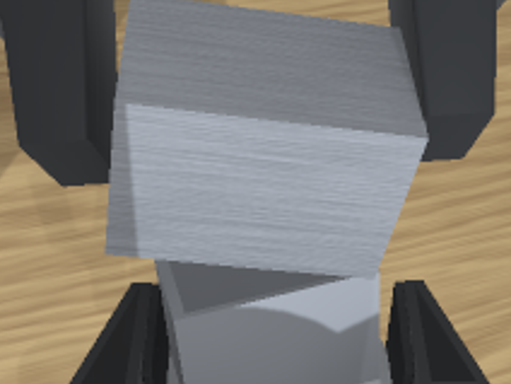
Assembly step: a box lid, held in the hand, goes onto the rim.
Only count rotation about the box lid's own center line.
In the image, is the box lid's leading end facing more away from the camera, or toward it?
away
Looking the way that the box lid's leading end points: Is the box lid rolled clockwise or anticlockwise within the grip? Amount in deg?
clockwise, 1.1°
